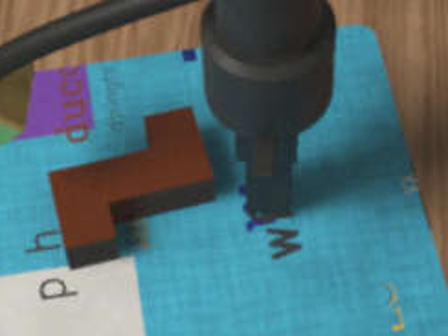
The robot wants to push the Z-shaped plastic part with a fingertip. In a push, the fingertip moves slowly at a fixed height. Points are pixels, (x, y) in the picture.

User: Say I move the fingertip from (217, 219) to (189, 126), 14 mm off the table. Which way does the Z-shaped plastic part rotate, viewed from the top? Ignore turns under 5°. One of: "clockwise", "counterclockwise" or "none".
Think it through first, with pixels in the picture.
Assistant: In the picture, it goes mostly up.
The center of mass is at (132, 186).
The push's line passes right of the center of mass.
Pushing up, right of the center of mass, turns it counterclockwise.
Answer: counterclockwise
